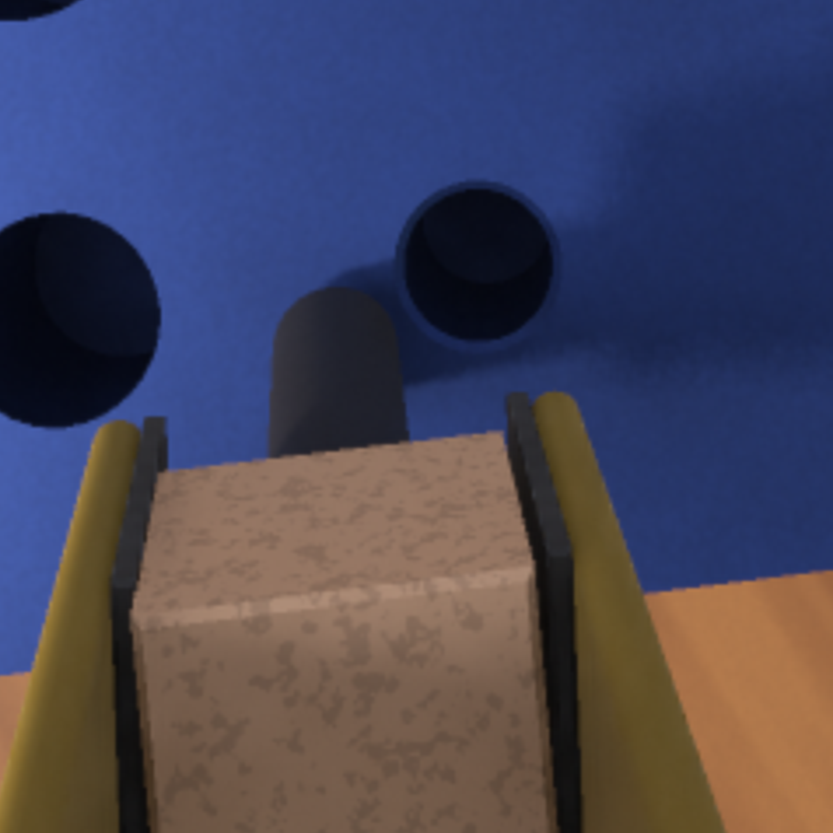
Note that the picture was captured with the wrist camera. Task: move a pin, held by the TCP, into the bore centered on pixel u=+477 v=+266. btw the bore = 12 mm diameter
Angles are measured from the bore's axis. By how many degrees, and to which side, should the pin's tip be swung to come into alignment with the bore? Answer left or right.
6 degrees, right

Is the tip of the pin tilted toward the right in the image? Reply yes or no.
no

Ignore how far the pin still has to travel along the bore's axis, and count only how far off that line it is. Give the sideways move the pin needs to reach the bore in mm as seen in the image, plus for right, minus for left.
+11.1 mm

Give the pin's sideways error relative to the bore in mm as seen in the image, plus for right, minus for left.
-11.1 mm

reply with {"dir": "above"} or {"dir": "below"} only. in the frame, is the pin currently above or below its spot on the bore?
{"dir": "below"}

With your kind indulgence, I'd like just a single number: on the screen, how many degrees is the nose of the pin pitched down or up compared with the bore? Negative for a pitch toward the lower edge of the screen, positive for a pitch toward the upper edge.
+7°

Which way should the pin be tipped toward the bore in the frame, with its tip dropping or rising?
dropping

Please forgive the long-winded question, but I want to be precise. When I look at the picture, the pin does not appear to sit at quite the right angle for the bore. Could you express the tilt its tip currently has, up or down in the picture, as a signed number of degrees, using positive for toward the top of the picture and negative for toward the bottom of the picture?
+7°
